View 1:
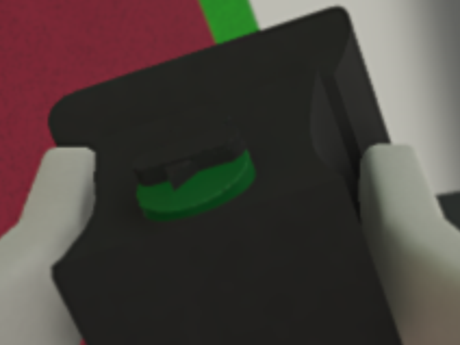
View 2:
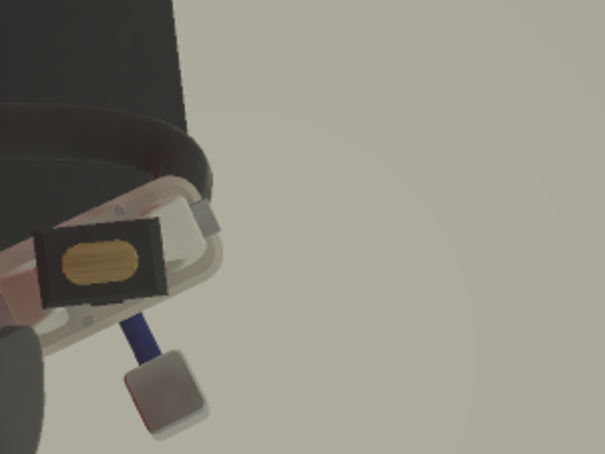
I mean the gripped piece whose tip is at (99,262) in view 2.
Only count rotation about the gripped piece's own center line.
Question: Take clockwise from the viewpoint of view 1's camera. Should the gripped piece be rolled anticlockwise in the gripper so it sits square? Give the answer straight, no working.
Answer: No

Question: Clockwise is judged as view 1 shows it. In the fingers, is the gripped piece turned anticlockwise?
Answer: Yes

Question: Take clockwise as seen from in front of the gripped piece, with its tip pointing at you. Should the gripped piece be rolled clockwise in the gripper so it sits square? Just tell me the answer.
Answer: No
